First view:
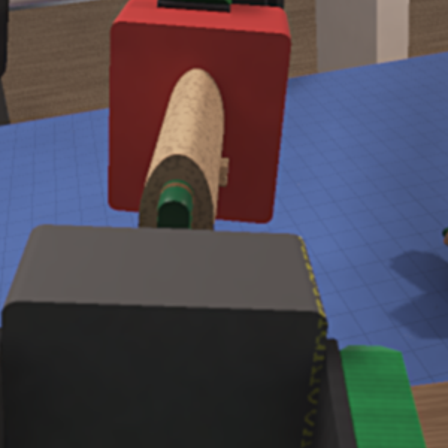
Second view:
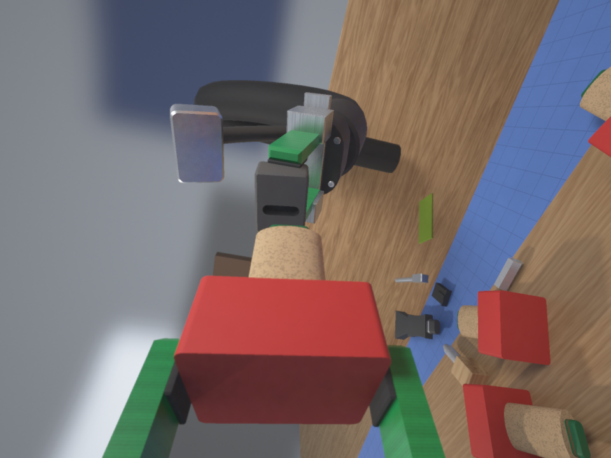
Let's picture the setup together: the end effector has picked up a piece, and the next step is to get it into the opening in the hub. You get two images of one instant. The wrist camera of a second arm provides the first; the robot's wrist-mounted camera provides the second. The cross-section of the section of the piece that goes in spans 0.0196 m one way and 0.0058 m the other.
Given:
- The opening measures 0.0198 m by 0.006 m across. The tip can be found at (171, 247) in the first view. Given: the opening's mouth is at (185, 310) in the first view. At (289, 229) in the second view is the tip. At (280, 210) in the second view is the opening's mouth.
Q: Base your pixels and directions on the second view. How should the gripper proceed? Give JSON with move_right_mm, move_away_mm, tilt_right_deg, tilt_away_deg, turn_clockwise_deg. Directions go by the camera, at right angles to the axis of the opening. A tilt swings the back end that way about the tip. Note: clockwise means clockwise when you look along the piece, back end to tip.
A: {"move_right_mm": -5.0, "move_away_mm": 2.2, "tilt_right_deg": -1, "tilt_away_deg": -6, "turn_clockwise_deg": 0}
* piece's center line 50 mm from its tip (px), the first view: (194, 126)
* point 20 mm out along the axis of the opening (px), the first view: (185, 228)
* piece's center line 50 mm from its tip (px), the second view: (285, 322)
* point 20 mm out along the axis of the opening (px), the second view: (278, 230)
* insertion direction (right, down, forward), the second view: [-0.02, -0.54, 0.84]
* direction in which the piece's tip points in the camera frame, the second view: [-0.02, -0.62, 0.79]
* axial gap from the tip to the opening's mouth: 21.6 mm
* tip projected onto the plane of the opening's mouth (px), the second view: (290, 207)
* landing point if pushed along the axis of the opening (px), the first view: (169, 339)
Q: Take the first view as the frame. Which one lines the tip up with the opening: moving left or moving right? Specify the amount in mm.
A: right, 2.2 mm
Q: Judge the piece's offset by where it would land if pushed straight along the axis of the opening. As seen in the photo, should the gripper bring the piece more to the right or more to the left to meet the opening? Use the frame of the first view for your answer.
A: It should bring it more to the right.
